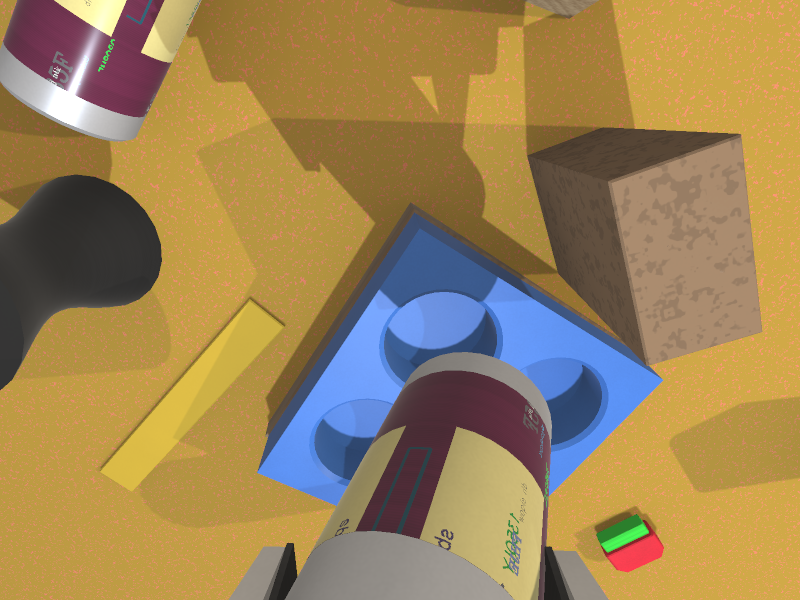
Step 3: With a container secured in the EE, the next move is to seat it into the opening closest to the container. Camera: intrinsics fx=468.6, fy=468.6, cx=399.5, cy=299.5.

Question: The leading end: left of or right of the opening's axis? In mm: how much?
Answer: right, 4.2 mm
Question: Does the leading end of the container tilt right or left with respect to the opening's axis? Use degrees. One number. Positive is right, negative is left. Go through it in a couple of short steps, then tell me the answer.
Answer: Leading end at (473, 414)
50 mm back along its center line: (431, 560)
If it were straight, that would be at (521, 570)
The difference has a component of 85.0 px left
At about 4.92 px/mm, that's 85.0 / 4.92 = 17.3 mm
Its rear end leans asin(17.3 / 50) = 20° that way, so its leading end points right
Answer: 20
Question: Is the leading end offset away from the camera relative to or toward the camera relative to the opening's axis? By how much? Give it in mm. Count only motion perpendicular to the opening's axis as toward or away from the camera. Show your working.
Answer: Leading end at (473, 414), opening at (441, 346)
Gap along the axis ≈ 54.6 mm
Pushed straight in, it lands at (447, 330)
Its miss has a component of 14.3 px toward the camera
Scale that way ≈ 2.14 px/mm
Offset = 14.3 / 2.14 = 6.7 mm
Answer: toward, 6.7 mm
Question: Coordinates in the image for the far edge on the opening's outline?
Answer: (454, 392)
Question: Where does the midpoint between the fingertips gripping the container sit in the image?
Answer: (418, 569)
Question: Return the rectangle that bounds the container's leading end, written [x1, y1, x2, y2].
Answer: [409, 355, 544, 468]
